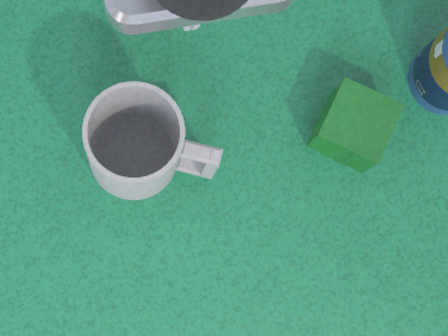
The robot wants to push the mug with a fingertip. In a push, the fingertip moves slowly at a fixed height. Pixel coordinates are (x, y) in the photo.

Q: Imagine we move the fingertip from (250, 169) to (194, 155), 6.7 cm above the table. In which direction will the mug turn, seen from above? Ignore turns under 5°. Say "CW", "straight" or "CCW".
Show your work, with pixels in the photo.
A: In the photo, it goes mostly left.
The center of mass is at (142, 148). Projected to the push's height, it's at (142, 143).
The push's line passes through the center of mass.
Pushing left, through the center of mass, slides it with almost no turn.
Answer: straight
